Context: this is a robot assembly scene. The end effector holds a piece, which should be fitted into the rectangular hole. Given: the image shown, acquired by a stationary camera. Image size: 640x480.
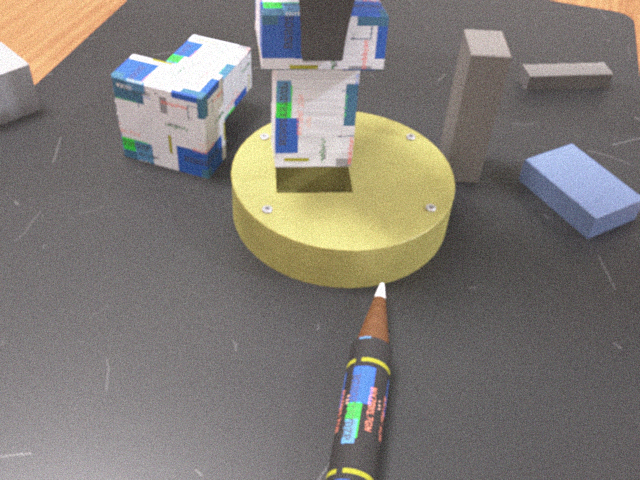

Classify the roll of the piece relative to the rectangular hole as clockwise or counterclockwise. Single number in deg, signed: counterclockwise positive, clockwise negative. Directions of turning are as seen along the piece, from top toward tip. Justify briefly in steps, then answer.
Across its tip, its midline runs from x=275, y=155 to x=344, y=154
Matched to the rectangular hole, that would run from x=275, y=155 to x=344, y=155
So it's rolled about 2° counterclockwise
Answer: +2
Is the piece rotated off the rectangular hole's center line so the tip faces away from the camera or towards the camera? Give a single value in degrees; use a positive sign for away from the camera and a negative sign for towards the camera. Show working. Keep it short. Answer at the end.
Tip at x=310, y=155
30 mm back along its center line: x=313, y=100
If it were straight, that would be at x=313, y=105
The difference has a component of 4.9 px away from the camera
At about 1.13 px/mm, that's 4.9 / 1.13 = 4.3 mm
Its top leans asin(4.3 / 30) = 8° that way, so its tip points towards the camera
Answer: -8
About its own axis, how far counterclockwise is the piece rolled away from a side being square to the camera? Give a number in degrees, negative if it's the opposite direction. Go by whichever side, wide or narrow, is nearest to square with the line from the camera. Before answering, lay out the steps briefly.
Across its tip, its midline runs from x=275, y=155 to x=344, y=154
Square to the camera, that would run from x=275, y=153 to x=345, y=157
So it's rolled about 8° counterclockwise
Answer: +8
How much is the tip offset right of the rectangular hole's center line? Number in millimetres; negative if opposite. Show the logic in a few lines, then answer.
Tip at x=310, y=155, rectangular hole at x=313, y=175
Gap along the axis ≈ 8.9 mm
Pushed straight in, it lands at x=309, y=169
Its miss has a component of 3.9 px left
Scale that way ≈ 1.93 px/mm
Offset = 3.9 / 1.93 = 2.0 mm
Answer: -2.0
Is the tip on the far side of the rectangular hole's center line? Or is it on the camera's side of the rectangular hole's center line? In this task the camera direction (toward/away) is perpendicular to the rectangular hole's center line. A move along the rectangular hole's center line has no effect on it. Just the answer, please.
far side
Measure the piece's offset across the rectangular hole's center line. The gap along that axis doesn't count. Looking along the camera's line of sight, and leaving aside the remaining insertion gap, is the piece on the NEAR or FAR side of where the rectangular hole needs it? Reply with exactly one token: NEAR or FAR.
FAR
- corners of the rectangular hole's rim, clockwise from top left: x=274, y=159, x=347, y=159, x=352, y=192, x=276, y=193
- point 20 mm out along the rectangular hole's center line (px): x=314, y=144
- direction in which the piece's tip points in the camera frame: [-0.05, 0.81, 0.58]
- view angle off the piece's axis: 62°
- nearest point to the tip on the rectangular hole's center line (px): x=313, y=161
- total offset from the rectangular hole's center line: 5.8 mm
